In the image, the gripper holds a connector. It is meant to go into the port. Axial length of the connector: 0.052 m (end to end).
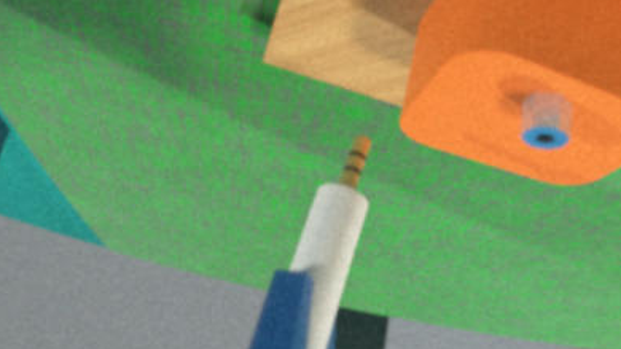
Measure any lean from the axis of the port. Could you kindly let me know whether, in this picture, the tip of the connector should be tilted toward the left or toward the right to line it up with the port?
The tip should be tilted toward the left.
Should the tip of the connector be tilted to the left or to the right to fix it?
The tip should be tilted to the left.
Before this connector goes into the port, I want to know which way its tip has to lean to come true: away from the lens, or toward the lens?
Toward the lens
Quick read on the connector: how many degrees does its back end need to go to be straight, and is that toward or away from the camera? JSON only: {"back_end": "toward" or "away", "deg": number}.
{"back_end": "away", "deg": 8}
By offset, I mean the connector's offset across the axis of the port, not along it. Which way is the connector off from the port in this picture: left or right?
left
